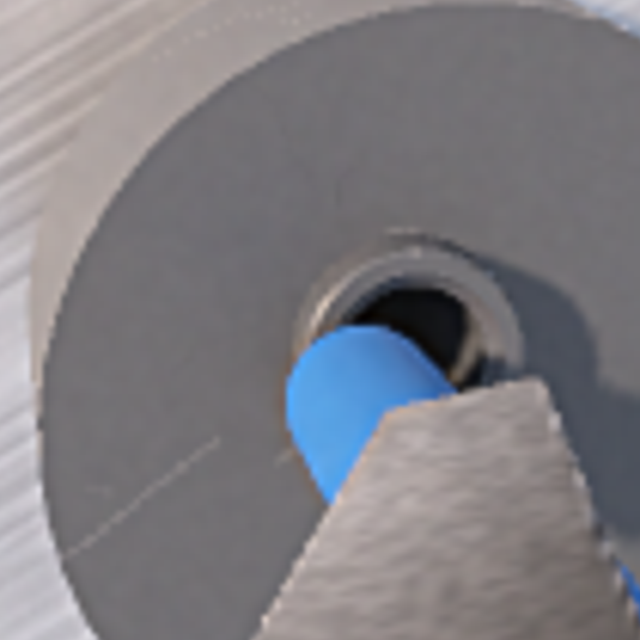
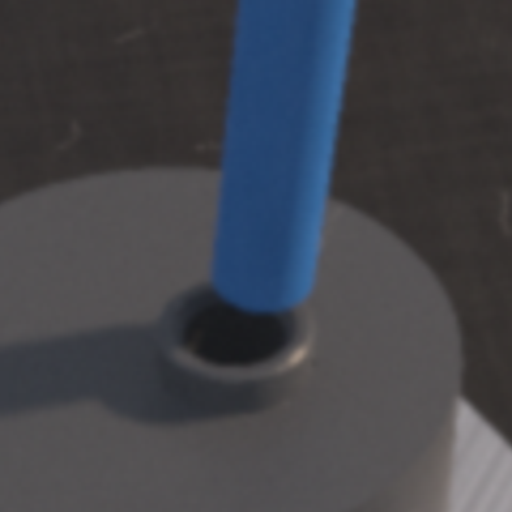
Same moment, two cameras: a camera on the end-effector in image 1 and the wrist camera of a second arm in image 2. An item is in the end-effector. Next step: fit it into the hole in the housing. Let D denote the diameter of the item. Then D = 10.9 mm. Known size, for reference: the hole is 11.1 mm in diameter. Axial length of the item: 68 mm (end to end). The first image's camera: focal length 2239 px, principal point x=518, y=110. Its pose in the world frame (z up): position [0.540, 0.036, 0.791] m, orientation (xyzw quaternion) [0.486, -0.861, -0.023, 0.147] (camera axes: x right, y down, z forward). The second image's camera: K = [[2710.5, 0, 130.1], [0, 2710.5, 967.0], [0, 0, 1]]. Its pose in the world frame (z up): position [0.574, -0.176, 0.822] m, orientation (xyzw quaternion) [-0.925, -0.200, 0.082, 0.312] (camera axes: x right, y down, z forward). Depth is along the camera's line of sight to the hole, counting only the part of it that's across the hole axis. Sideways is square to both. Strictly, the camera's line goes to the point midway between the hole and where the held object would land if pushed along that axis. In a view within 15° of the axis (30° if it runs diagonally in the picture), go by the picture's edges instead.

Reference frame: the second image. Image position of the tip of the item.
x=260, y=284

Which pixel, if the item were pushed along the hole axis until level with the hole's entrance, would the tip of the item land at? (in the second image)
x=260, y=301

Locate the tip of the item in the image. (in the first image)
x=358, y=397

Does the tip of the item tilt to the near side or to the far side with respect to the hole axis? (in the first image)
Far side

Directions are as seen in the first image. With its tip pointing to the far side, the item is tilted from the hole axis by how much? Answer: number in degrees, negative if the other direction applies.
6

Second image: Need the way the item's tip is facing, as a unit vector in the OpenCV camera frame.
[-0.05, 0.54, 0.84]

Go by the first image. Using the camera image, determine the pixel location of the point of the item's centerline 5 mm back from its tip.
x=368, y=411

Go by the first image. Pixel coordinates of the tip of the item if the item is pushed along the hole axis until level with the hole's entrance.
x=353, y=388

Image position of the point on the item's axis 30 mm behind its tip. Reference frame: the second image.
x=290, y=51

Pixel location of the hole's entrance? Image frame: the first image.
x=416, y=362

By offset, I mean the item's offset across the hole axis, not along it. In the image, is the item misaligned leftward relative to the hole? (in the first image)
Yes

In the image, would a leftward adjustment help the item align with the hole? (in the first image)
No

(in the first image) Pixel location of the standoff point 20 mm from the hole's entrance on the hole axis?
x=474, y=452

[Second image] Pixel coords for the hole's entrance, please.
x=234, y=326

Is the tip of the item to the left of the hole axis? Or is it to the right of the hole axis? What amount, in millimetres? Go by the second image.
Right, 3 mm
